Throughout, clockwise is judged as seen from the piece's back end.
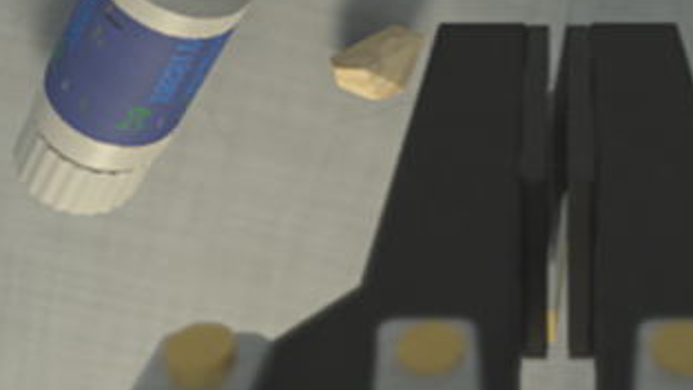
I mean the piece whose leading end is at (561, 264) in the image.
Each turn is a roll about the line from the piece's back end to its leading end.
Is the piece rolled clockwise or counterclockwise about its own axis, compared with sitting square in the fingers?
clockwise
